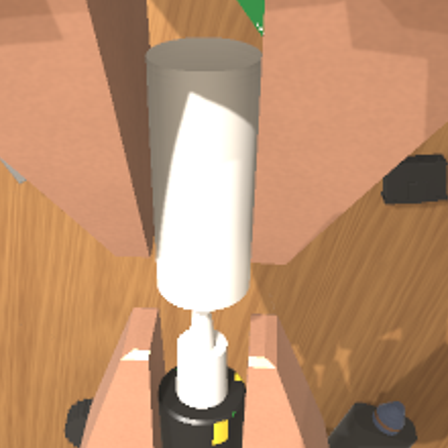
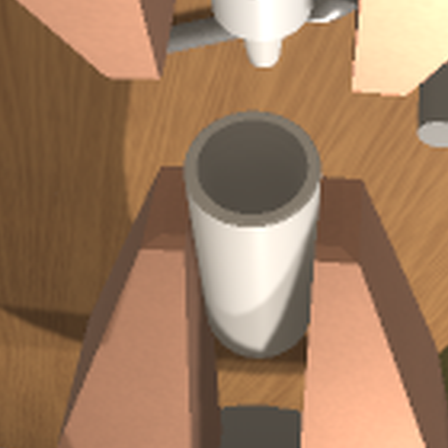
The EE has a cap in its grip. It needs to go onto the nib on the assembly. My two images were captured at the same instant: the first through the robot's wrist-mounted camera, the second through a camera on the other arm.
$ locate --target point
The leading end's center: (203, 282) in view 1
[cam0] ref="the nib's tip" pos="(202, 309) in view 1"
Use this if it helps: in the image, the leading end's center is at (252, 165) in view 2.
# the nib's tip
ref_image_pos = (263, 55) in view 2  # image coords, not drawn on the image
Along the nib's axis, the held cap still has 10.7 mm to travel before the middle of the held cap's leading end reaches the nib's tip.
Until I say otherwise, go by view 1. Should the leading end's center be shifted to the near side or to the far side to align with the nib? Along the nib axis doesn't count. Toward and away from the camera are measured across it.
Far side
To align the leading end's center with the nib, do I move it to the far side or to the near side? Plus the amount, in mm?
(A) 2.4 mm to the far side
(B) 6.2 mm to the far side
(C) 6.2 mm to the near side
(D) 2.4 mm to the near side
B
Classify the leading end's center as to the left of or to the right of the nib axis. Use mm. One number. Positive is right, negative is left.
0.3
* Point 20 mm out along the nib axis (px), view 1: (201, 210)
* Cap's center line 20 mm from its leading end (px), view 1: (203, 168)
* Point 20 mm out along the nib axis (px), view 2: (266, 162)
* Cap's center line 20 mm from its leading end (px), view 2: (256, 252)
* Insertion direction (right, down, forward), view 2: [-0.02, -0.30, -0.95]
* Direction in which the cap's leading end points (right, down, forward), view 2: [-0.02, -0.30, -0.95]
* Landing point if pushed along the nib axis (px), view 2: (249, 107)
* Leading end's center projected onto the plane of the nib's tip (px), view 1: (203, 334)
